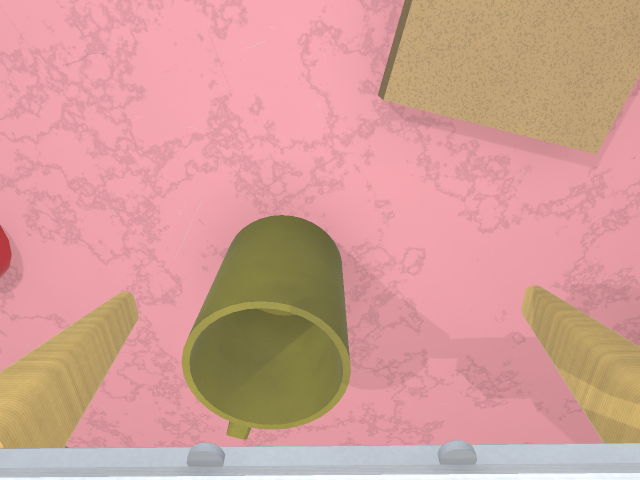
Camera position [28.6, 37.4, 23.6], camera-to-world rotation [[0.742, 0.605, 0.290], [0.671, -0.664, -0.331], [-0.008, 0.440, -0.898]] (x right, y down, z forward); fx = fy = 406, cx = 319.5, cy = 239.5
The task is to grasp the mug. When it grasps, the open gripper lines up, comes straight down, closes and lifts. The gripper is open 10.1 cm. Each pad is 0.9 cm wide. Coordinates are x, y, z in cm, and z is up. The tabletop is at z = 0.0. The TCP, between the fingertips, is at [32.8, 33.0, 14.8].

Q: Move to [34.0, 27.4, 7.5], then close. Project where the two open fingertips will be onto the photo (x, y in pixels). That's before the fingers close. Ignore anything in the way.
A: [161, 300] and [373, 297]

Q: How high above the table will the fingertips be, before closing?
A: 7.5 cm

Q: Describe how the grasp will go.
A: It slips out as the fingers close.
